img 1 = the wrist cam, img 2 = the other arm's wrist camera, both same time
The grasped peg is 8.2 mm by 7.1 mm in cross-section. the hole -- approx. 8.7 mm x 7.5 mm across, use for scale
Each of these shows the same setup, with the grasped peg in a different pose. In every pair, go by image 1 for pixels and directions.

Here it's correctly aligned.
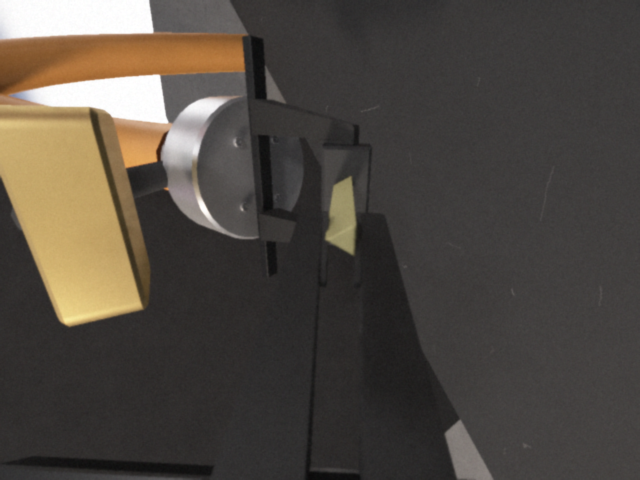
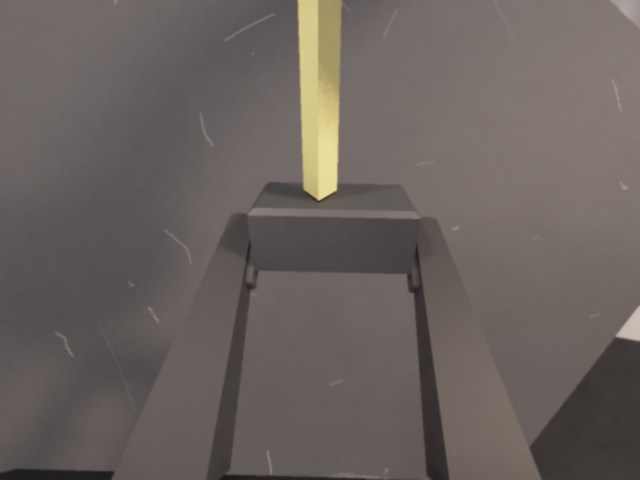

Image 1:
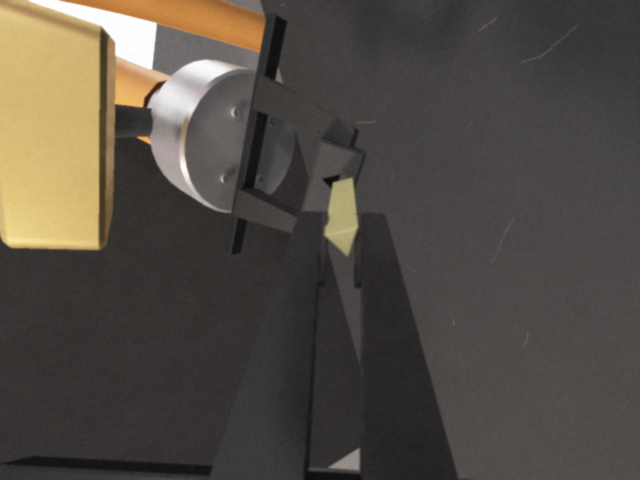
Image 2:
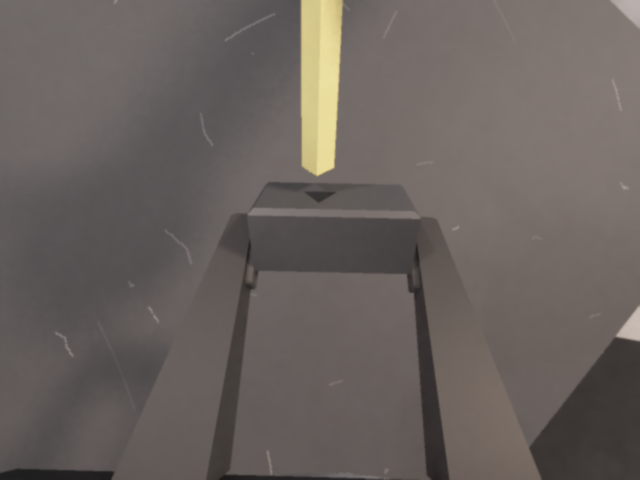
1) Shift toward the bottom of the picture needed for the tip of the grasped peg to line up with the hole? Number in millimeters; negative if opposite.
-1
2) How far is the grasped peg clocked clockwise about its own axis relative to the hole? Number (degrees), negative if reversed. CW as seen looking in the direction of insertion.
-1
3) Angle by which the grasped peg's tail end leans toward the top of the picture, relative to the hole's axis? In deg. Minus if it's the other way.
-1

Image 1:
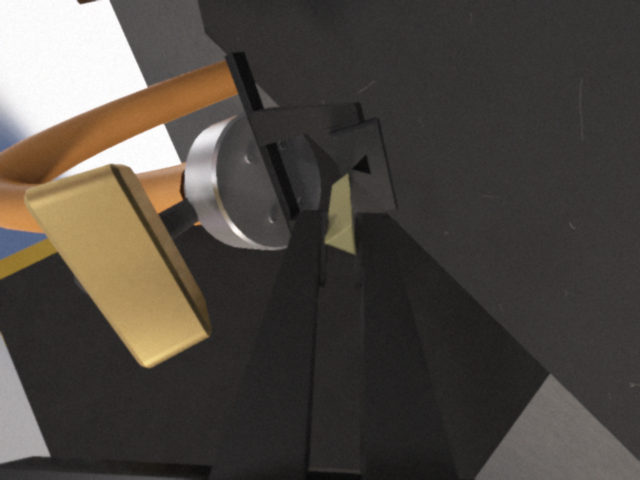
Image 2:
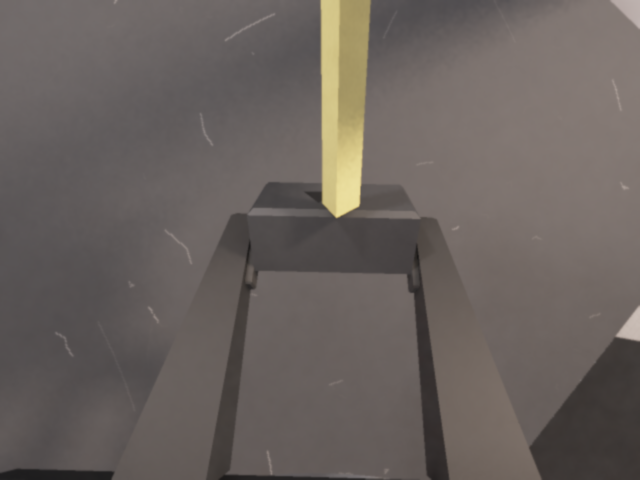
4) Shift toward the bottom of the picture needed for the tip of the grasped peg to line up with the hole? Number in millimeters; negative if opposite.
-7
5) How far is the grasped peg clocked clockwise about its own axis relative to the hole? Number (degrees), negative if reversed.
8
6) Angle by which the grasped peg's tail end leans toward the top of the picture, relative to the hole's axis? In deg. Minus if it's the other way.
1

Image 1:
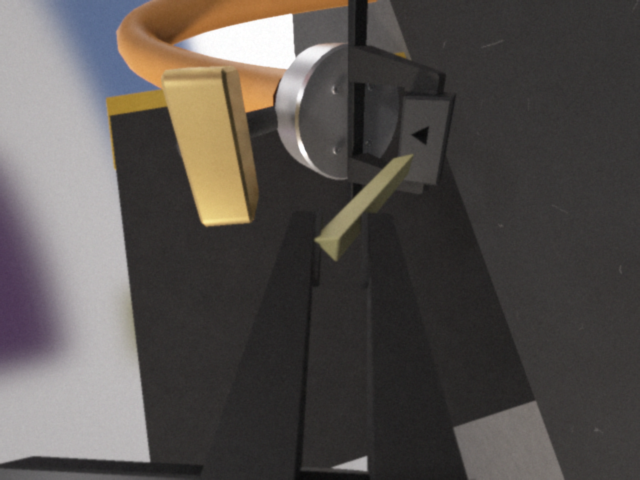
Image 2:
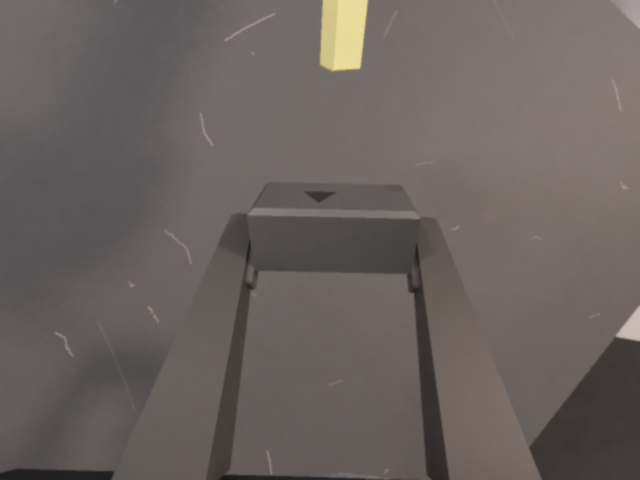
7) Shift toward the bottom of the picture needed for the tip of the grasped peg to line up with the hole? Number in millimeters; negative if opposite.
-4
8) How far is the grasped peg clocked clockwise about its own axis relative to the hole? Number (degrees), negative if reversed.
10
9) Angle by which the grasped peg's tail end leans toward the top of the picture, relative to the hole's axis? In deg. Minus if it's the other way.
-3

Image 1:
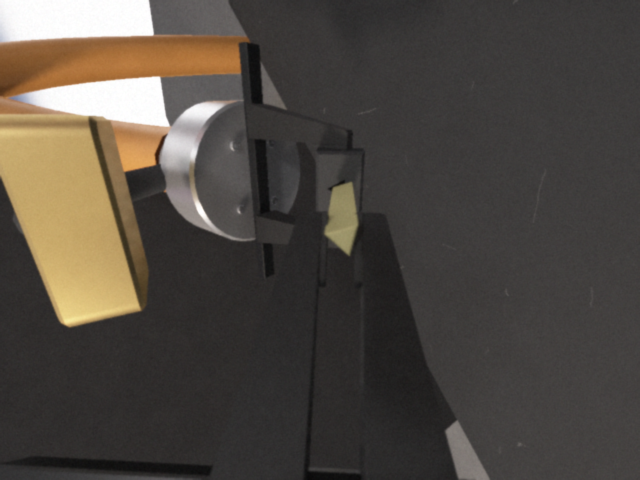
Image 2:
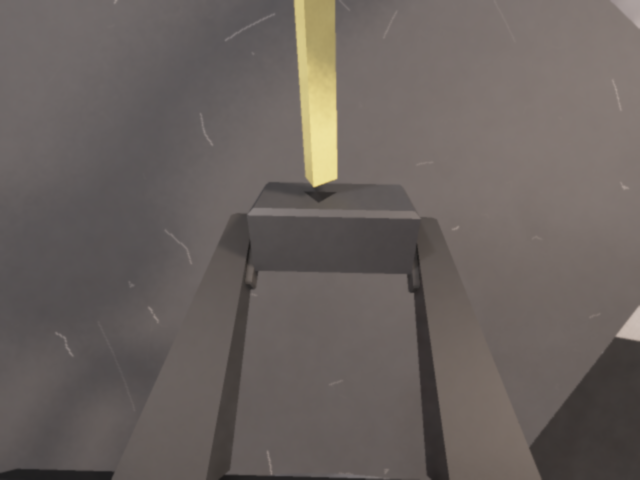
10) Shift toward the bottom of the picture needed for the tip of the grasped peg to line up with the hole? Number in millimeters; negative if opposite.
0
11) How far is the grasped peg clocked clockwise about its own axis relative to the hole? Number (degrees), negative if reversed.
12
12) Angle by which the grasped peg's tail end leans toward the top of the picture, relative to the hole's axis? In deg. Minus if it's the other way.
2
